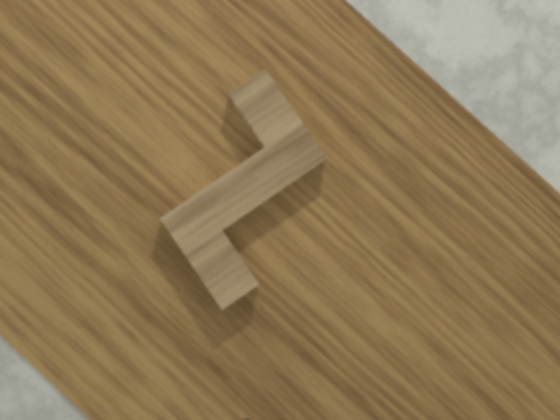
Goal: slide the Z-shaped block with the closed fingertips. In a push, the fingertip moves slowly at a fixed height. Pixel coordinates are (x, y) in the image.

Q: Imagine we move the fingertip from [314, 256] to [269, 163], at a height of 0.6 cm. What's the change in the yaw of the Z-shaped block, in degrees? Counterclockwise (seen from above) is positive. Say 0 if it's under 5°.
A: 15
